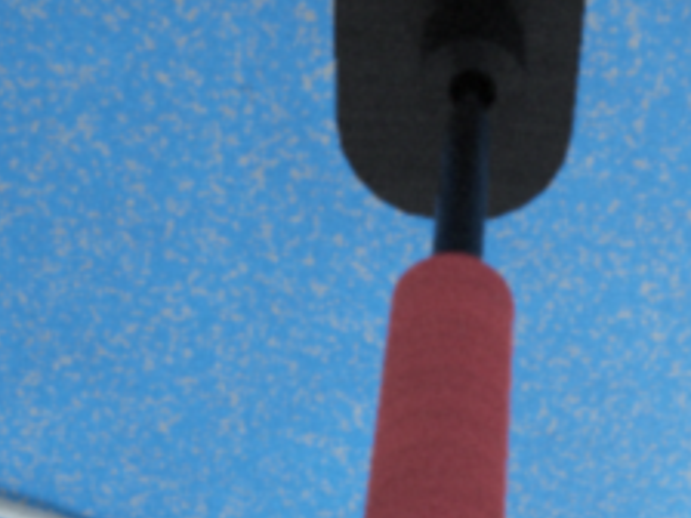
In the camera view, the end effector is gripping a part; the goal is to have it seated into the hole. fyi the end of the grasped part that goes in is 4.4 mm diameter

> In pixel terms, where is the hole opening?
(472, 92)
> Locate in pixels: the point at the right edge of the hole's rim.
(496, 93)
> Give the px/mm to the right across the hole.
10.4
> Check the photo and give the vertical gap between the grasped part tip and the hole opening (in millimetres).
1.3 mm
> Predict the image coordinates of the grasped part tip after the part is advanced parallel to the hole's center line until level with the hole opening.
(471, 86)
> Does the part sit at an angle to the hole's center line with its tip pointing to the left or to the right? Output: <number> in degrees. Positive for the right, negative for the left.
1
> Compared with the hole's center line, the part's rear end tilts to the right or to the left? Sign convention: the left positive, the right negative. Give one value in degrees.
1
